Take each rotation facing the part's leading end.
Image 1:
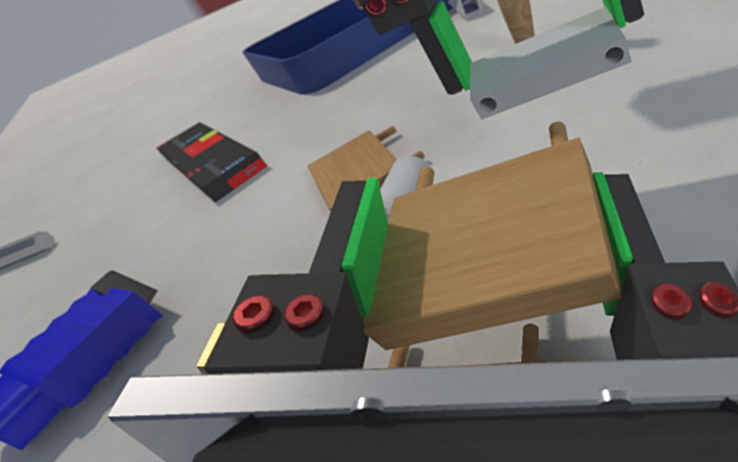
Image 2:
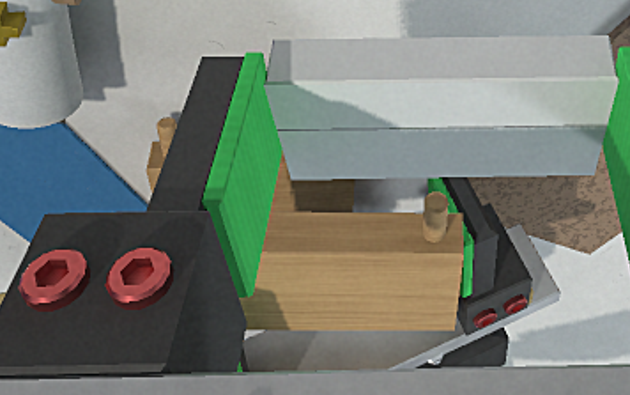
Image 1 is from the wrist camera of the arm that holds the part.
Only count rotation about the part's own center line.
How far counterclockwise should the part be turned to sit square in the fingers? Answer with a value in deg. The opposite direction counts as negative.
23.5
